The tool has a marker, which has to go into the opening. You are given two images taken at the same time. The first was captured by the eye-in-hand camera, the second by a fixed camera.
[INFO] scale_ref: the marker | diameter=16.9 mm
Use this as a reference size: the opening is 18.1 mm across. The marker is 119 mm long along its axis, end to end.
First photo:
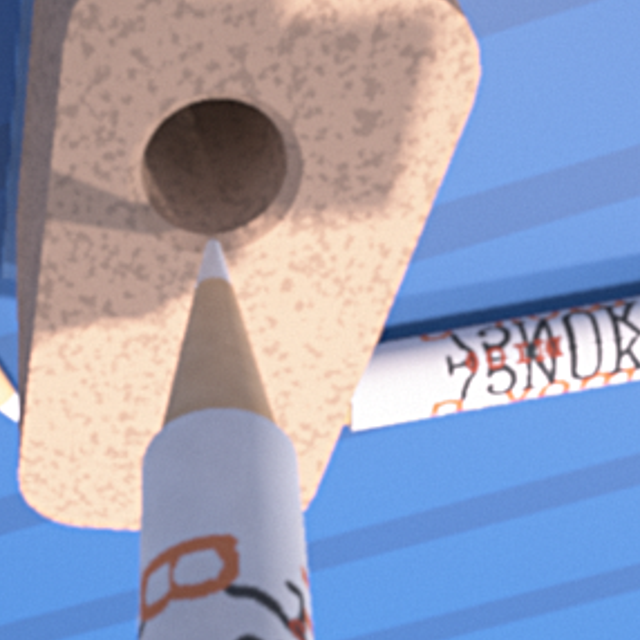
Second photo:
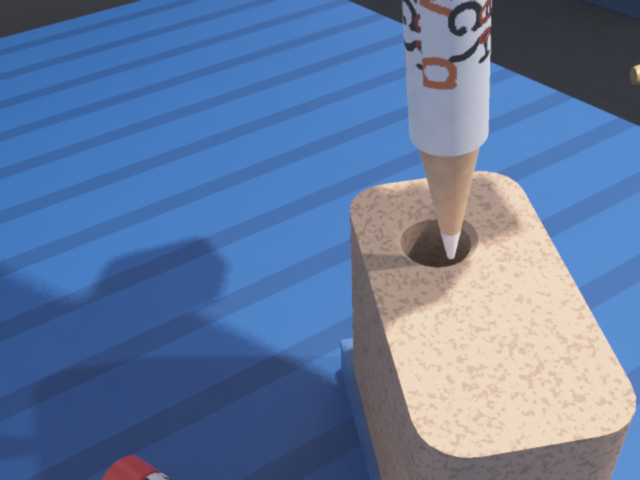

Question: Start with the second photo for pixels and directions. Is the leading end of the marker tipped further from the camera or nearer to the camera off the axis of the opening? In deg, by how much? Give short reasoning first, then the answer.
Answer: If it were straight, the marker would be seen about 46° from end-on
It's seen about 44° from end-on
Its tail end leans 46 - 44 = 2° nearer to the camera, so its leading end points further from the camera
So: Further, 2°

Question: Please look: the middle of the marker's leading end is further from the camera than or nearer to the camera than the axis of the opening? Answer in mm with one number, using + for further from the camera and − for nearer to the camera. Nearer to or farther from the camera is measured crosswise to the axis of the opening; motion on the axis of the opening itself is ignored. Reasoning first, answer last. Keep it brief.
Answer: The second photo: leading end at x=450, y=256, opening at x=436, y=238
The first photo: leading end at x=212, y=245, opening at x=215, y=177
Let g be the gap along the axis, d the offset away from the second photo's camera, and s the offset to the right in the second photo
s ≈ 4.0 mm
In the second photo it looks -4.3 mm out along the axis: 0.74 g + 0.67 d - 0.01 s = -4.3
In the first photo it looks 7.7 mm out along the axis: 0.54 g - 0.64 d + 0.54 s = 7.7
Solving: g = 1.2 mm, d = -7.7 mm
So: -7.7

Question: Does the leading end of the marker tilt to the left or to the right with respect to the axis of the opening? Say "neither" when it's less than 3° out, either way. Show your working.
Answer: Leading end at x=450, y=256
50 mm back along its center line: x=447, y=88
If it were straight, that would be at x=466, y=83
The difference has a component of 17.8 px to the left
At about 4.87 px/mm, that's 17.8 / 4.87 = 3.7 mm
Its tail end leans asin(3.7 / 50) = 4° that way, so its leading end points to the right
So: Right

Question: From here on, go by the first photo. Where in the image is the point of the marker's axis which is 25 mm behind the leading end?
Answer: x=217, y=379

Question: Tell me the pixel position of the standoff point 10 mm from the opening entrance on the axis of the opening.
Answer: x=224, y=227

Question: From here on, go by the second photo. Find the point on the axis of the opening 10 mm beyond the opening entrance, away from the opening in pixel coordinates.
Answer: x=438, y=208

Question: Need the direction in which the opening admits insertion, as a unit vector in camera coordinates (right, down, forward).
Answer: [0.04, 0.74, 0.67]

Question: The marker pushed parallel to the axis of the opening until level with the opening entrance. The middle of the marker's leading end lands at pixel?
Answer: x=450, y=259

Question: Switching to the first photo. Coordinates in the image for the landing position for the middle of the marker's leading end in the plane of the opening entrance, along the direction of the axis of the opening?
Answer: x=211, y=239

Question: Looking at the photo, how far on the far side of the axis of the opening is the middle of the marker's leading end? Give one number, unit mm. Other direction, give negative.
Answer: 8.4

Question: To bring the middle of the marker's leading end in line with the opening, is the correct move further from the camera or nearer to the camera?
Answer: Nearer

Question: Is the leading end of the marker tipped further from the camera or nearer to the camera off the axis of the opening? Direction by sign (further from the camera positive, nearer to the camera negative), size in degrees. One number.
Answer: 1
